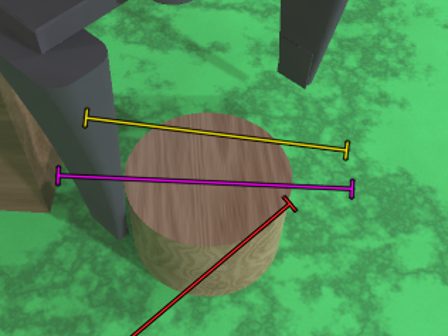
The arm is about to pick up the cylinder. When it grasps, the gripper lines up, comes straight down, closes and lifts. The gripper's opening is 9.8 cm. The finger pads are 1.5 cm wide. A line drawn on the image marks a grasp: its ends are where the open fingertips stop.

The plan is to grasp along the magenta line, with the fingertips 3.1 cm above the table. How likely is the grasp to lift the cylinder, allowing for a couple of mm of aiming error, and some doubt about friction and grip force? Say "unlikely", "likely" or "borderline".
likely
